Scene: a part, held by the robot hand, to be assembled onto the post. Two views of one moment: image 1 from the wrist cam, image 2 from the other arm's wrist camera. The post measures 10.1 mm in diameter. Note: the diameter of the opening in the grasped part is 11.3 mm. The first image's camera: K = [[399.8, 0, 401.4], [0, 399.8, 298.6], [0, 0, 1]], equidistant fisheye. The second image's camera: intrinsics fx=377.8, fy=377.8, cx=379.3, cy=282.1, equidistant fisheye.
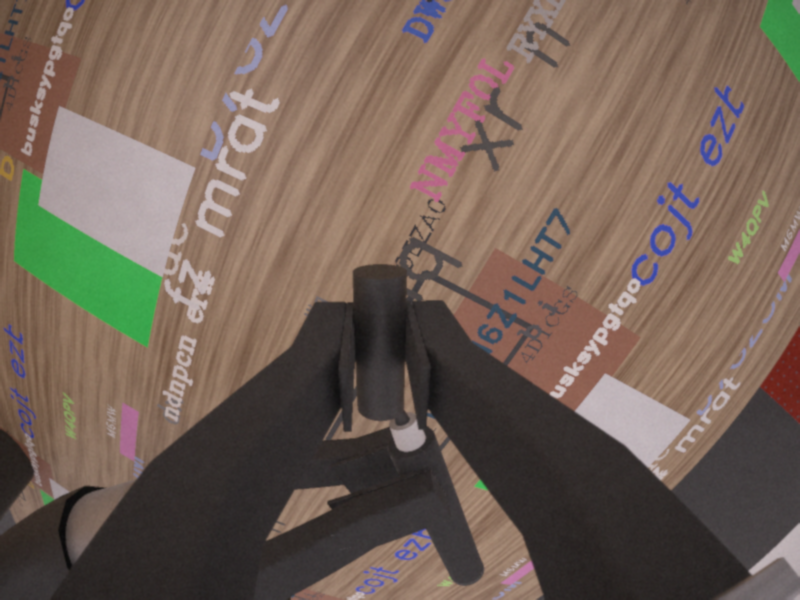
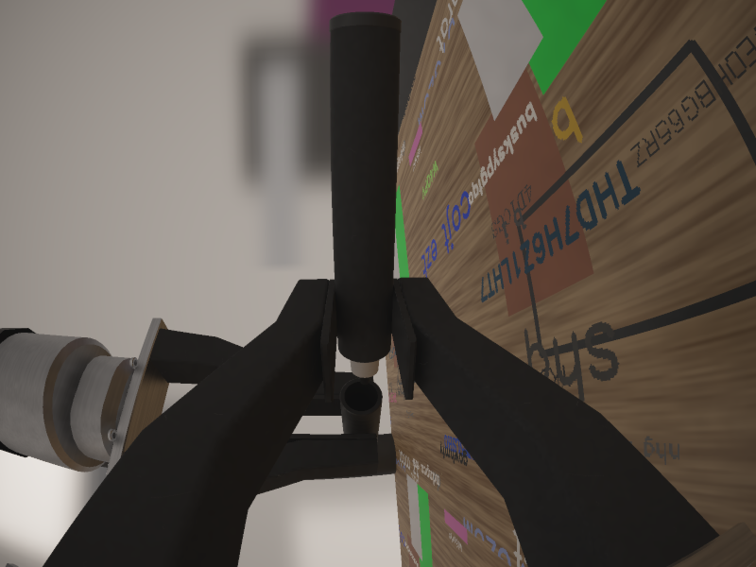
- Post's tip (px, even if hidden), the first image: [396, 406]
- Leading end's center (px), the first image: [380, 407]
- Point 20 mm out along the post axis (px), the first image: [375, 353]
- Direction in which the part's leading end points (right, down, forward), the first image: [-0.02, 0.94, 0.35]
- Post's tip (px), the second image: [364, 381]
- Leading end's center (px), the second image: [361, 396]
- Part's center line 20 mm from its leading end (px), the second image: [360, 419]
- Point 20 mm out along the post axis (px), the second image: [365, 420]
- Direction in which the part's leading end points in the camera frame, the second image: [0.04, -0.69, -0.72]
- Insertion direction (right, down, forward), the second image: [0.02, -0.88, -0.47]
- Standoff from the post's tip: 2 mm
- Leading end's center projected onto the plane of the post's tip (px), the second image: [361, 391]
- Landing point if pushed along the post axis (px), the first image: [383, 413]
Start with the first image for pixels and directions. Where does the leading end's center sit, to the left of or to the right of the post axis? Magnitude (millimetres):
Left, 5 mm
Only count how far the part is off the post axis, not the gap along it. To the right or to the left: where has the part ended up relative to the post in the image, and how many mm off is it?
To the left, 5 mm
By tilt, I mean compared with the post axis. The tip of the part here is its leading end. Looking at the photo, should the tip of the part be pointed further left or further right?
It should be pointed further right.
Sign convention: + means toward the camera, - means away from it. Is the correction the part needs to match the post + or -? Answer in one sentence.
The correction is -.
